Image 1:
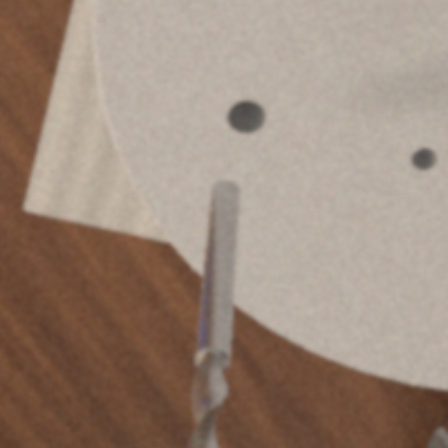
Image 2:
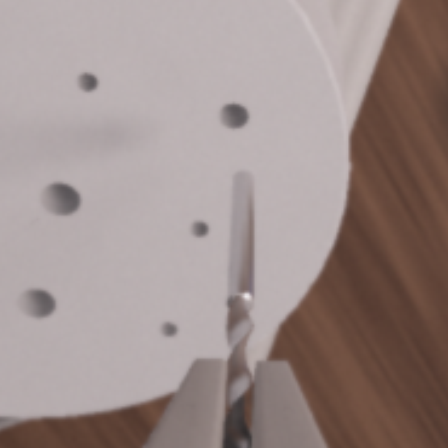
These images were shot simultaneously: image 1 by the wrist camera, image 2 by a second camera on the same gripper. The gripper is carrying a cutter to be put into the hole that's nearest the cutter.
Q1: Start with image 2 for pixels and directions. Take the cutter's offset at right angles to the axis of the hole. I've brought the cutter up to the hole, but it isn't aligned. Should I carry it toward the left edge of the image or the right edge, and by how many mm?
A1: The left edge, 2.1 mm

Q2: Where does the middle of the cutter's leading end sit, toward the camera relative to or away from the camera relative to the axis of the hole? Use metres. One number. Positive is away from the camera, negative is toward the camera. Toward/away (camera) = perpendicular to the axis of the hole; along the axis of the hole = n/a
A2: +0.0001

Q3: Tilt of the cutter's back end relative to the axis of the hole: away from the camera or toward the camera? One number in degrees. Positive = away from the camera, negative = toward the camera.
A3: -2

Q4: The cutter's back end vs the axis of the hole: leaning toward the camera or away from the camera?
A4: toward

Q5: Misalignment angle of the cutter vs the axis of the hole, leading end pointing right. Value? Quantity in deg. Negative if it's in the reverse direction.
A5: -1
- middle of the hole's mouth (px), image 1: [246, 117]
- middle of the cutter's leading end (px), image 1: [225, 189]
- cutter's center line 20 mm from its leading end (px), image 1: [215, 322]
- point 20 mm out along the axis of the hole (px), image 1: [244, 220]
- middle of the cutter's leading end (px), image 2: [243, 178]
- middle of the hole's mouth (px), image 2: [233, 116]
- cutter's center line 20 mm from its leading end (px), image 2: [241, 275]
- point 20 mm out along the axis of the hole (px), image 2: [226, 200]
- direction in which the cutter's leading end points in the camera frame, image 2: [-0.05, -0.40, 0.91]
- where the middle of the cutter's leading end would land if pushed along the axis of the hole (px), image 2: [247, 117]
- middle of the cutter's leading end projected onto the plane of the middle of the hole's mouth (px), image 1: [229, 115]
